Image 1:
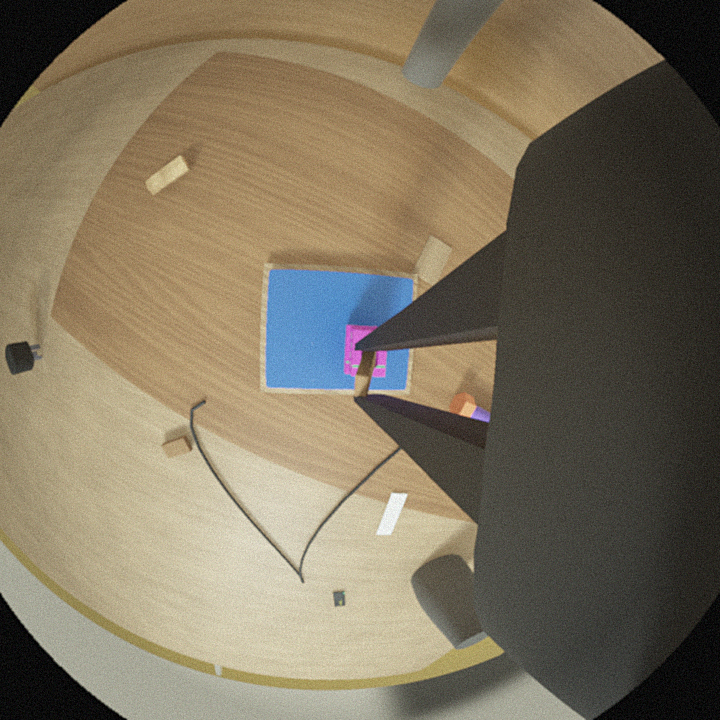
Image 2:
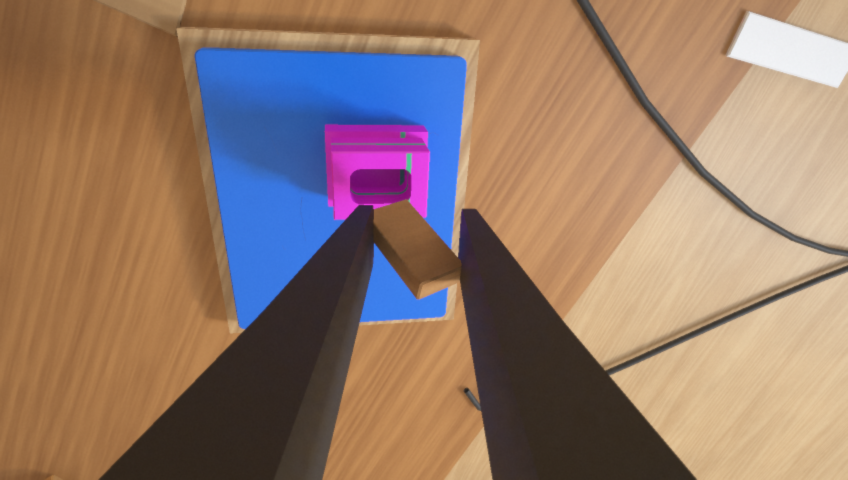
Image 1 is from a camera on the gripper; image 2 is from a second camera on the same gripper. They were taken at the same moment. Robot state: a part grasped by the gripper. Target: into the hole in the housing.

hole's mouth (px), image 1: [369, 353]
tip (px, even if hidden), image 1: [370, 356]
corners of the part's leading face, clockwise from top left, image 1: [366, 345], [376, 347], [374, 366], [364, 364]
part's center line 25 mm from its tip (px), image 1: [362, 382]
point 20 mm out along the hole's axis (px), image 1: [377, 357]
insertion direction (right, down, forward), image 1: [-0.17, -0.15, 0.97]
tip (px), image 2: [384, 213]
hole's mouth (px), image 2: [381, 186]
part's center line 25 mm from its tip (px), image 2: [433, 273]
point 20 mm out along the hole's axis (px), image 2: [387, 213]
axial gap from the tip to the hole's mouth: 13.8 mm
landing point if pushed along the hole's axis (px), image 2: [380, 194]
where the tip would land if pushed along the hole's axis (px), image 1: [365, 353]
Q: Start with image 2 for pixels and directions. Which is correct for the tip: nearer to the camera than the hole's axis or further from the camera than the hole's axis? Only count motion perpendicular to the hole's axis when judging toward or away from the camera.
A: further
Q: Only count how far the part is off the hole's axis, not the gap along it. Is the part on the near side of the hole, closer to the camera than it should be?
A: No
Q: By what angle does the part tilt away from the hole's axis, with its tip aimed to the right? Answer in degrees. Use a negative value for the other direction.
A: -21.0
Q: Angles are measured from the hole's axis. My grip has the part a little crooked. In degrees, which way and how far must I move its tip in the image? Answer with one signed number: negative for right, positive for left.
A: -21.0°
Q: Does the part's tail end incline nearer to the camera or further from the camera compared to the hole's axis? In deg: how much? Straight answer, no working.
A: further, 24.9 degrees
